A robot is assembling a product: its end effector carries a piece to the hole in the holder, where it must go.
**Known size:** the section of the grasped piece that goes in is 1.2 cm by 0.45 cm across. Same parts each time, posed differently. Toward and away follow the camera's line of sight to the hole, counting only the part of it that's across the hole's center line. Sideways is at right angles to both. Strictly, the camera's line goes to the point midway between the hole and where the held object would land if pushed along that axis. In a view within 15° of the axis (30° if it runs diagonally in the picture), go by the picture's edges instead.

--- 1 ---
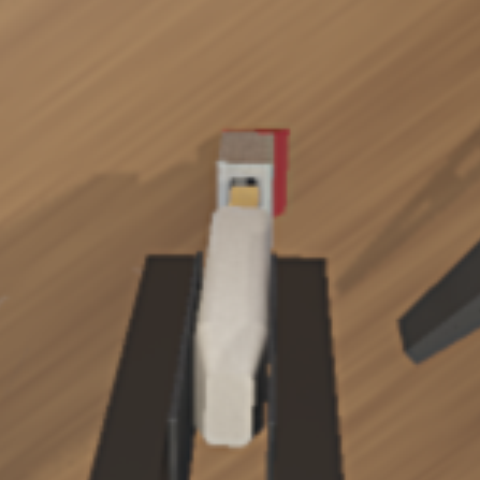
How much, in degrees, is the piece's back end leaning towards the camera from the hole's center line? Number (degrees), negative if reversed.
0

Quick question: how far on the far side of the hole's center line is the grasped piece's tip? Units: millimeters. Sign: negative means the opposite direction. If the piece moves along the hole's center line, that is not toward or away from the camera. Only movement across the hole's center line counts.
0.0
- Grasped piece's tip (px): (244, 219)
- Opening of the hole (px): (244, 211)
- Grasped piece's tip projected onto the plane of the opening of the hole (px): (244, 211)

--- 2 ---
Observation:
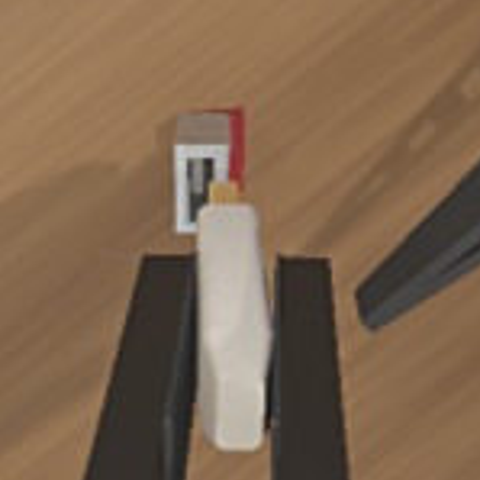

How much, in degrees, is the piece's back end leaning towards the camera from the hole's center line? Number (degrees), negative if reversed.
-1
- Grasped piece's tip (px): (222, 213)
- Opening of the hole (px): (201, 190)
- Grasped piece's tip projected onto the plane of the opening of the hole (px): (223, 191)

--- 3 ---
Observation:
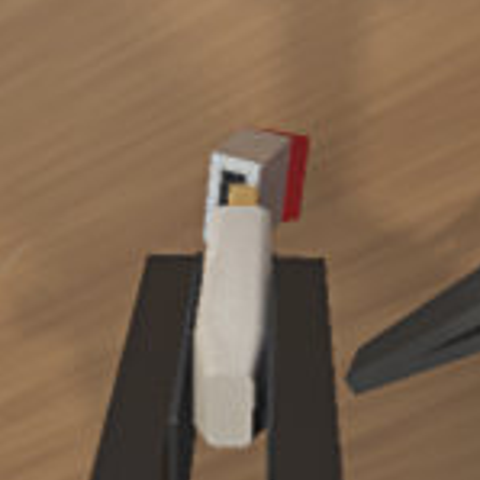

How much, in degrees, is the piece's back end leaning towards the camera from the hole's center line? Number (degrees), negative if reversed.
12

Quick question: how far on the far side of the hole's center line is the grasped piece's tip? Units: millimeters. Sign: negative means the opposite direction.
-3.2
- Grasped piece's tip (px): (244, 218)
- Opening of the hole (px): (230, 204)
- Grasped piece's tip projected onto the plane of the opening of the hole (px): (255, 206)
